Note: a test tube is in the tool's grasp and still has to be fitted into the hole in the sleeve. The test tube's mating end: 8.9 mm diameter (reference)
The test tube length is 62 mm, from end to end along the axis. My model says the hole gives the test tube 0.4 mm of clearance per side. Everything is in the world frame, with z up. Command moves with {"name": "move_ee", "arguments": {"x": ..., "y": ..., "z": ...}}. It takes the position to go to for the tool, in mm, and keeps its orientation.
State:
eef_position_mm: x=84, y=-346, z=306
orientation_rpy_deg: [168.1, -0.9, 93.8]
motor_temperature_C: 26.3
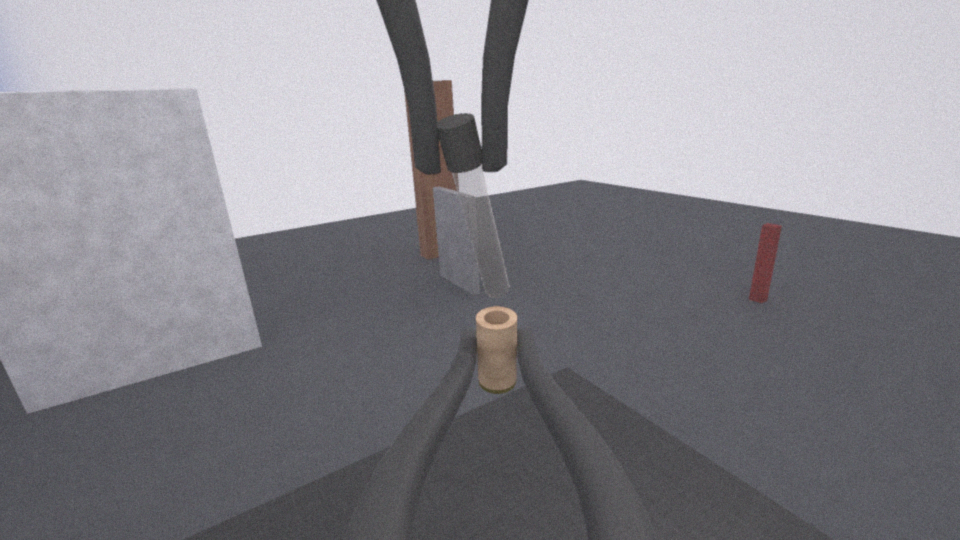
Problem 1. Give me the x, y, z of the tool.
x=84, y=-346, z=306
